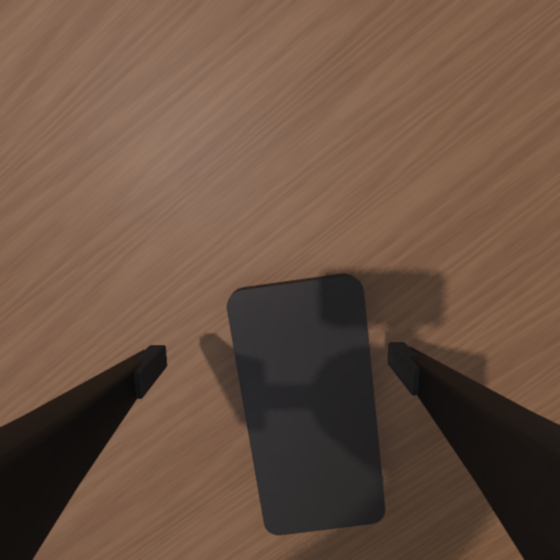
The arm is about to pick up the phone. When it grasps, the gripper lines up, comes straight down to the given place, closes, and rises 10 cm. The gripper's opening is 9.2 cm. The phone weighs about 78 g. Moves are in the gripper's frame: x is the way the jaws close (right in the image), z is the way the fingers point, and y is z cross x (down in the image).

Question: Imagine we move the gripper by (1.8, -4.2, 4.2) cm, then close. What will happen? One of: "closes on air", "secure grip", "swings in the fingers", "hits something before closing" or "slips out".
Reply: closes on air

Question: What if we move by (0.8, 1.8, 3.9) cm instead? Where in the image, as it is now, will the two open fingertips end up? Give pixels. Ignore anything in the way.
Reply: (207, 358) and (376, 356)

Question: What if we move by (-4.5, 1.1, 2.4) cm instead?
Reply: (92, 358) and (278, 356)

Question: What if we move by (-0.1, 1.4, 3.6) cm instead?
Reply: (189, 353) and (362, 351)
